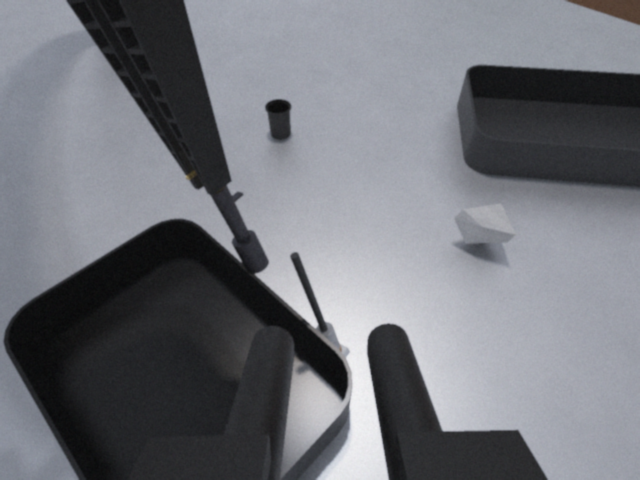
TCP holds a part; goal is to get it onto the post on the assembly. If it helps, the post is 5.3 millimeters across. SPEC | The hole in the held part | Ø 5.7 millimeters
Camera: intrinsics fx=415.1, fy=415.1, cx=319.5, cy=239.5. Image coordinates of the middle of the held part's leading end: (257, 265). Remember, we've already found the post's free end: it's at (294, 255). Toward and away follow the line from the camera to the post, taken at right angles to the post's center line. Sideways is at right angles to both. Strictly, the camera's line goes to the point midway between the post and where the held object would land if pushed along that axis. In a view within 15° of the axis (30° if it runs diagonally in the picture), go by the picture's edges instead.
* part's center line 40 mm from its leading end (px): (227, 208)
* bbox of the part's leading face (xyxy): [246, 256, 269, 274]
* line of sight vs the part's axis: 52 deg
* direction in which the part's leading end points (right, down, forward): [0.27, 0.74, 0.62]
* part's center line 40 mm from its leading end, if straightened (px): (229, 207)
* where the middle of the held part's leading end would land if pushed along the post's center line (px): (259, 268)
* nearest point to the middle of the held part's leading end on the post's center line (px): (292, 251)
